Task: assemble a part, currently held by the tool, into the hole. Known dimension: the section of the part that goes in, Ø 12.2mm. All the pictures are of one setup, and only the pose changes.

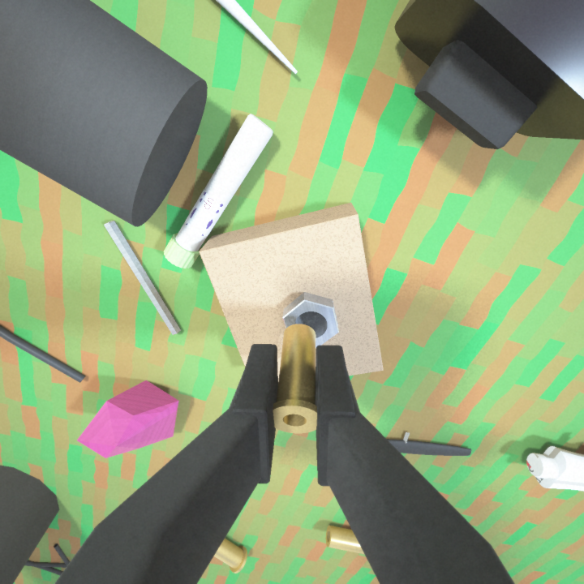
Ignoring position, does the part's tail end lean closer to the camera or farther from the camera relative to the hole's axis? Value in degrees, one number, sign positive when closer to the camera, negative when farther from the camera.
-13

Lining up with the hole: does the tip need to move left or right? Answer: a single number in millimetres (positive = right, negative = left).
4

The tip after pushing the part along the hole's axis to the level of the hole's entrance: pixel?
x=299, y=327

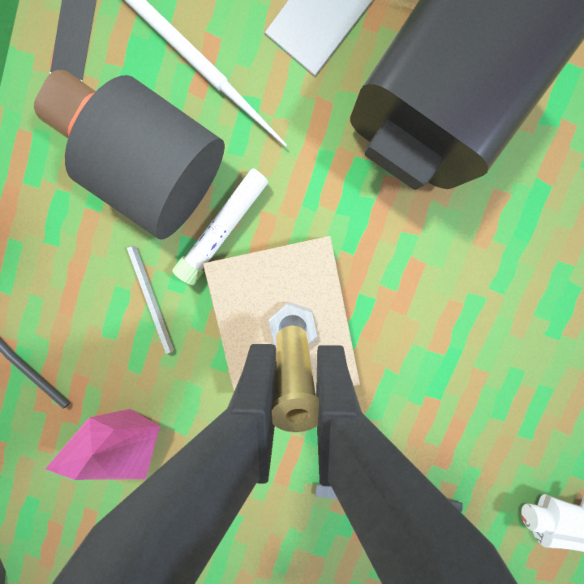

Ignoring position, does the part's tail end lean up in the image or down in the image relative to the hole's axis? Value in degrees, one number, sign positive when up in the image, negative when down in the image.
-27

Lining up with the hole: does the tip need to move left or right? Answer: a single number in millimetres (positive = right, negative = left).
0

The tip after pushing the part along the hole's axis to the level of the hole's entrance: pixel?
x=292, y=325
